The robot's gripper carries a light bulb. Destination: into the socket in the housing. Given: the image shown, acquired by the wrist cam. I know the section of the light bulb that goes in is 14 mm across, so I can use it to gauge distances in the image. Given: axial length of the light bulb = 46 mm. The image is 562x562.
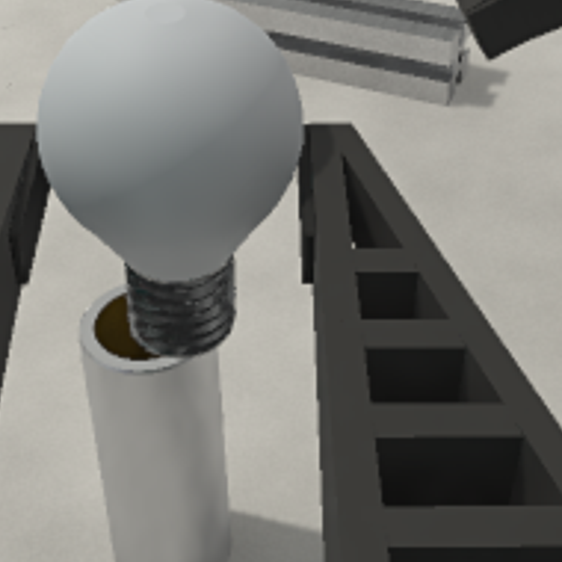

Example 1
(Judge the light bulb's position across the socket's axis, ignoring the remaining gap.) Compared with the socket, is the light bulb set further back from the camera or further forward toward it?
Further forward

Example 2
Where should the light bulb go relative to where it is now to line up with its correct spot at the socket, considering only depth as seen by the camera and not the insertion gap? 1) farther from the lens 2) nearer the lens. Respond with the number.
1

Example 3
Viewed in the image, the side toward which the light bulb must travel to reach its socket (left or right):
Left

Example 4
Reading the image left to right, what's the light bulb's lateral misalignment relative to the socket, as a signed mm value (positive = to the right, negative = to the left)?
+4.9 mm

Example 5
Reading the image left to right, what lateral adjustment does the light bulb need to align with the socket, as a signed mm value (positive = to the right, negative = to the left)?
-4.9 mm

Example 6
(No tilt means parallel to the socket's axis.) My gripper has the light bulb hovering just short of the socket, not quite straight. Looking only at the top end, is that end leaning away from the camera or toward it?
Toward the camera.

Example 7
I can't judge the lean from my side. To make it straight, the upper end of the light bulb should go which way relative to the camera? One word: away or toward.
away
